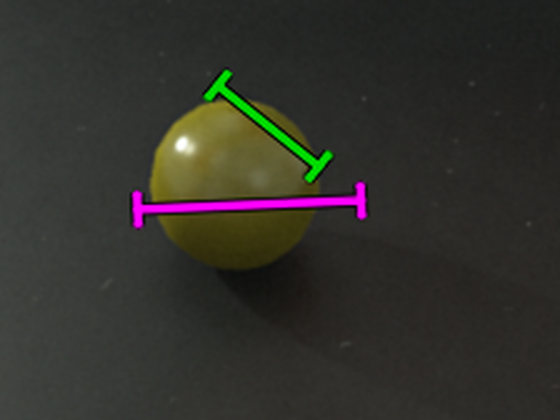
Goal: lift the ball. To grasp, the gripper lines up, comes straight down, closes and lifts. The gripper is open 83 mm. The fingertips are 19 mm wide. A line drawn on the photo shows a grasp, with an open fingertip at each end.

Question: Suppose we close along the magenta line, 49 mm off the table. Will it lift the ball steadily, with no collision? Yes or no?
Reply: No
